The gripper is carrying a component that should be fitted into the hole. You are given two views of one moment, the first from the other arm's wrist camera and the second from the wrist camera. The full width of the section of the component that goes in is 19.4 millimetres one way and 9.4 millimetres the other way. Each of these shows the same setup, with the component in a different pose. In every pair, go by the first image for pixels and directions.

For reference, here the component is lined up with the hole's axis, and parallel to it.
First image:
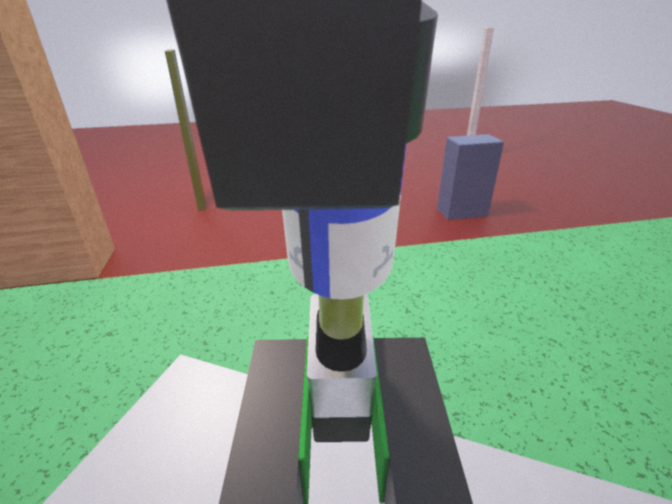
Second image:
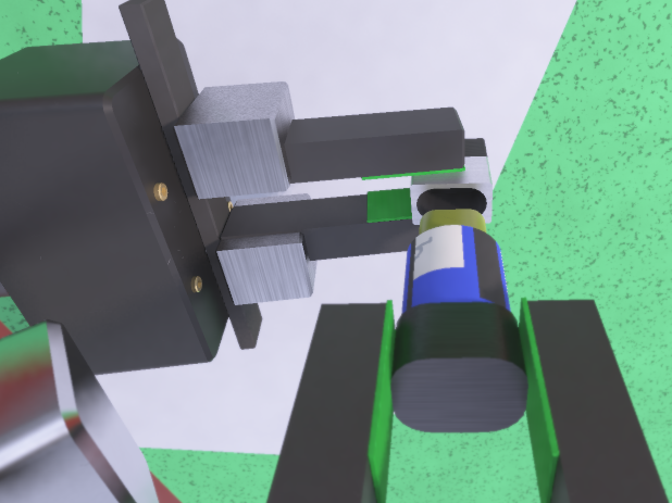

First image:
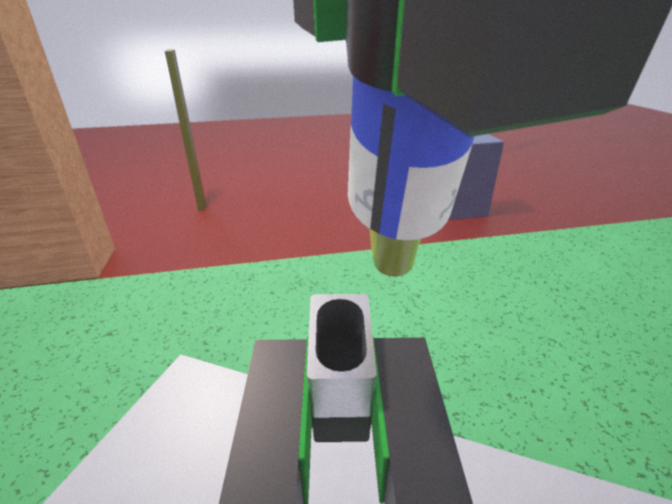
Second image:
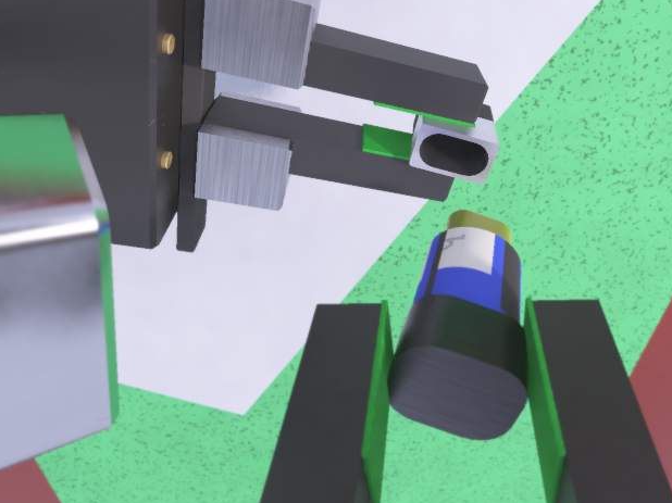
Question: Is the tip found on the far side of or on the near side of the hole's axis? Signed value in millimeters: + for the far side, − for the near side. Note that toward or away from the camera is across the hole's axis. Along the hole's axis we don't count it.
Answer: 13

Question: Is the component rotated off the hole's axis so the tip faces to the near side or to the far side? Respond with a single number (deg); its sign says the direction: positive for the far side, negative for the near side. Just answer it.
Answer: 9

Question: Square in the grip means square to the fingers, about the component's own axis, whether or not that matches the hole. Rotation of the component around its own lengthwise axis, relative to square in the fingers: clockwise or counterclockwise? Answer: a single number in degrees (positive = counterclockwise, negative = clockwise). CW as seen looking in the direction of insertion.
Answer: -19

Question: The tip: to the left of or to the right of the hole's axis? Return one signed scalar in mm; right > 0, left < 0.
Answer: 11

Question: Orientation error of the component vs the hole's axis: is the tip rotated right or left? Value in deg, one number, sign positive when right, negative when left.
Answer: -2
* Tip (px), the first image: (390, 246)
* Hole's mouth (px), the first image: (340, 331)
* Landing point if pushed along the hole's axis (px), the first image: (385, 297)
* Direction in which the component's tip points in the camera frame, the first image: [0.00, 0.66, 0.75]

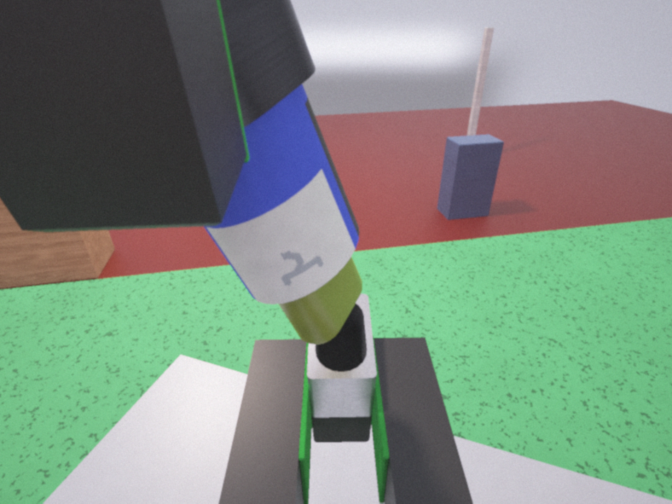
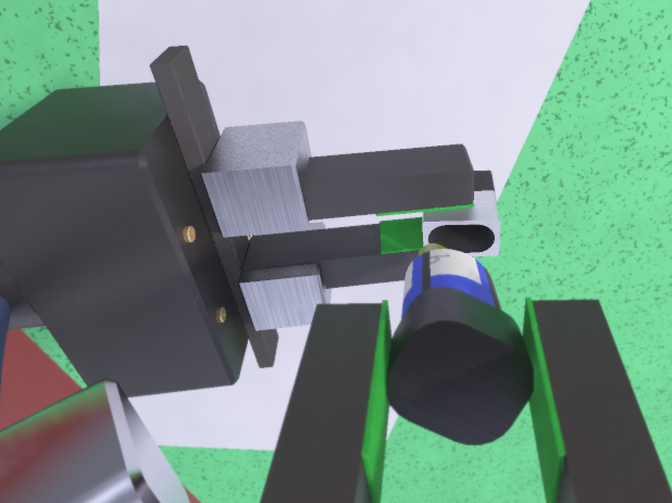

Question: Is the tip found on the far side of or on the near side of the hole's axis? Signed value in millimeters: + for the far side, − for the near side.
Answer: -5

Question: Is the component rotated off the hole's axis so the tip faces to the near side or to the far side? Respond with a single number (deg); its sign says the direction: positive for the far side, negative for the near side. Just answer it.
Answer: -2

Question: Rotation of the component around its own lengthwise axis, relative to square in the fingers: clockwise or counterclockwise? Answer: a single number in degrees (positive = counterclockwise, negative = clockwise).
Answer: -30

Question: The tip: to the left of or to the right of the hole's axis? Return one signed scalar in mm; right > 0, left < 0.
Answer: -2

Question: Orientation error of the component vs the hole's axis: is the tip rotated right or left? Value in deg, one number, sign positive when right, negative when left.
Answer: 20
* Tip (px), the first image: (332, 308)
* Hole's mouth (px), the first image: (340, 331)
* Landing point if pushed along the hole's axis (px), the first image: (333, 348)
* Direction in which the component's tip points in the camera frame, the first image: [0.34, 0.75, 0.57]

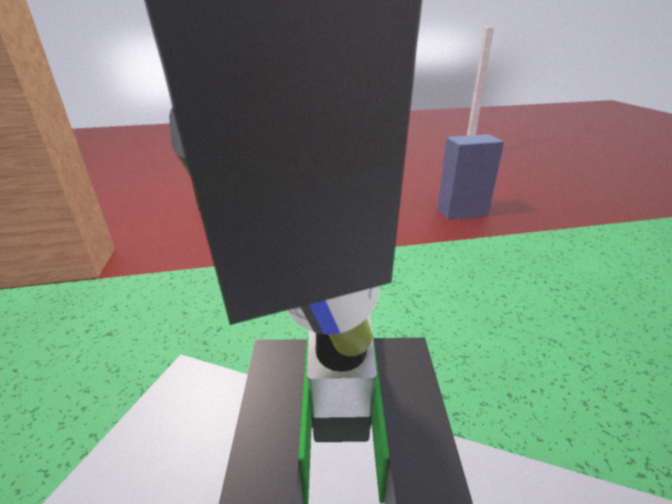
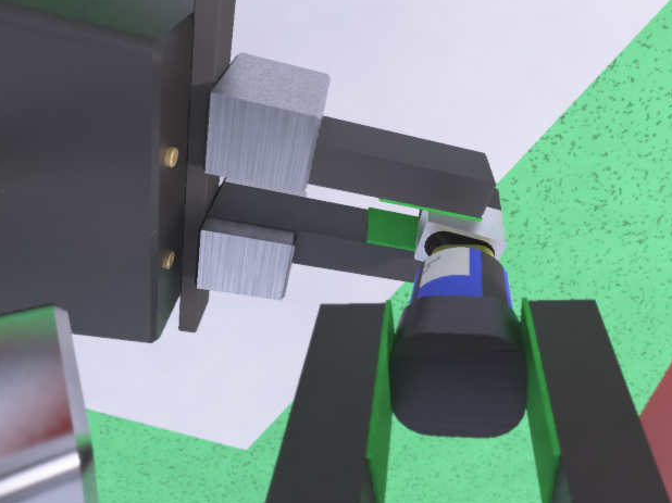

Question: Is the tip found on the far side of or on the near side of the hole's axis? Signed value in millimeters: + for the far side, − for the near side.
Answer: 1

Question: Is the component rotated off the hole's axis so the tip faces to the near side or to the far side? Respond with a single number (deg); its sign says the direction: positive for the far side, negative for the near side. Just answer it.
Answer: 7

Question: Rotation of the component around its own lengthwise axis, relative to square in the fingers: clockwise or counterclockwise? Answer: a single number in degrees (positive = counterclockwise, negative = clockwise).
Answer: -1

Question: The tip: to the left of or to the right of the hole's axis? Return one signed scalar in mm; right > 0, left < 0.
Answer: 1

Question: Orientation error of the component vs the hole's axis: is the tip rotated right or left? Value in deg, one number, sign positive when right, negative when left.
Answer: 14
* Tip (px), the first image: (345, 323)
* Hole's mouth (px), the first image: (340, 331)
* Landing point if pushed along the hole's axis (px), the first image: (345, 327)
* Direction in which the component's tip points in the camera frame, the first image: [0.25, 0.67, 0.70]

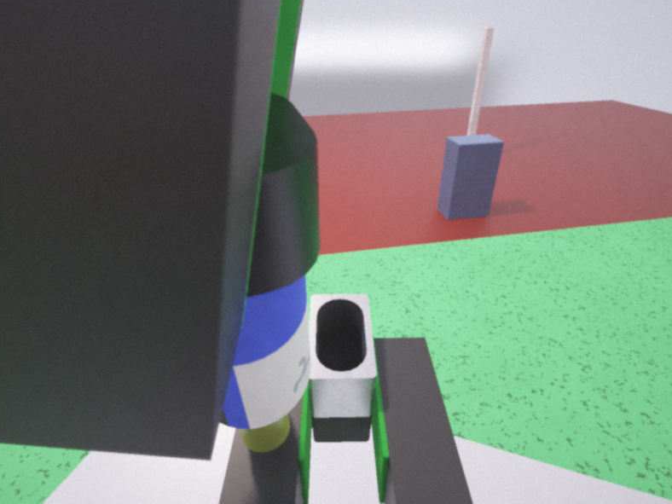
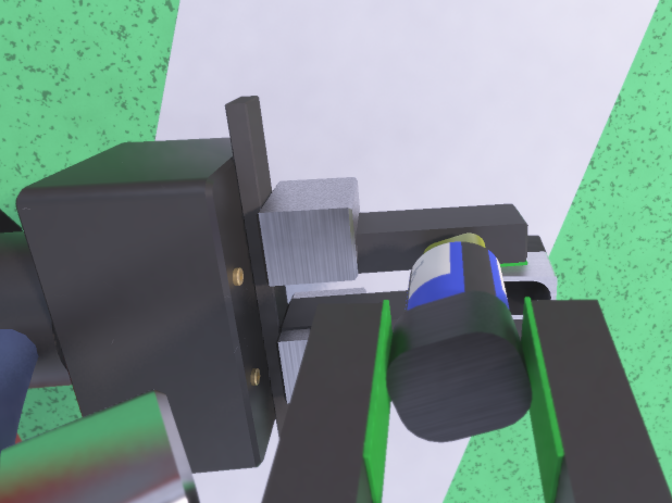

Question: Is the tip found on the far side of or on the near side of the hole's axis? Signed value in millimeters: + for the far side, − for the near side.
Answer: -17

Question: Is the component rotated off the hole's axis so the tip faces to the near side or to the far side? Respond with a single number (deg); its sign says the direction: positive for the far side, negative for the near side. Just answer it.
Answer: -1

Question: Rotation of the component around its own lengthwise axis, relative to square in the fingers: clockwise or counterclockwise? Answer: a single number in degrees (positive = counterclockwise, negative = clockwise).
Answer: 18

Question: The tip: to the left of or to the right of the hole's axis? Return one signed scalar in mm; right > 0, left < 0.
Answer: -19

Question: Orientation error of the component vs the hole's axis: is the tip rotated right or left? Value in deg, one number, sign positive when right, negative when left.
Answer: -1
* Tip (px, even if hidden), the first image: (261, 406)
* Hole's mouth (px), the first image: (340, 331)
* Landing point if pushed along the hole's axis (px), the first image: (261, 407)
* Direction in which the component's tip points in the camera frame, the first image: [0.00, 0.78, 0.62]
